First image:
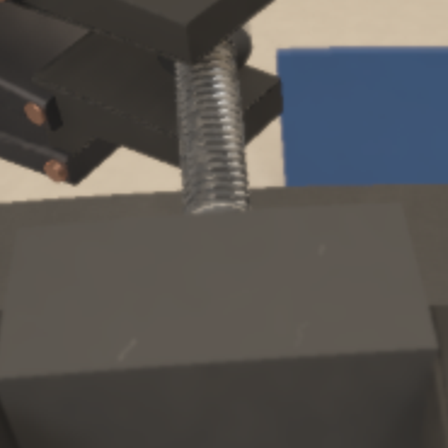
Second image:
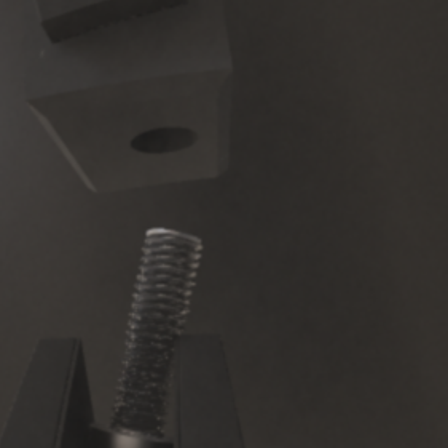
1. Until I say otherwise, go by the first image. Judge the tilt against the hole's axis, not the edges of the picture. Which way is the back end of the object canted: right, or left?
It's canted left.
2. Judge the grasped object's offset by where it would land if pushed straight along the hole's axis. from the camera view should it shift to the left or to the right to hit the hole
to the left
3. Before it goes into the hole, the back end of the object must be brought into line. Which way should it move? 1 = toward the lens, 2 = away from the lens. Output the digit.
2
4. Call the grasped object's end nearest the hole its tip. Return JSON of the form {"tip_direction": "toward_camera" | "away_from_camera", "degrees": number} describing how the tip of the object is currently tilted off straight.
{"tip_direction": "away_from_camera", "degrees": 17.9}
